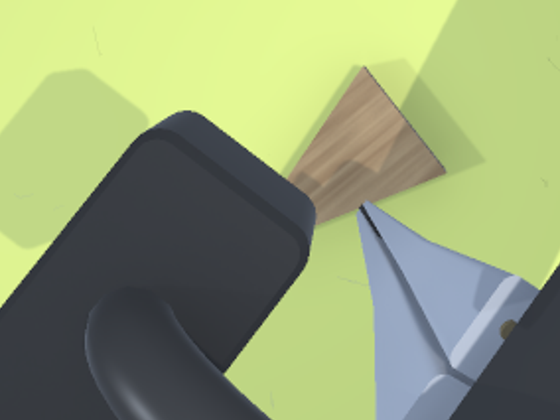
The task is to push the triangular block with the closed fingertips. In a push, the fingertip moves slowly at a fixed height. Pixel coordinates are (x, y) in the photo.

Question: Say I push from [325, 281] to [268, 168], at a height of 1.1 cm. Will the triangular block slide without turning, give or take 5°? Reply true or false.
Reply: false
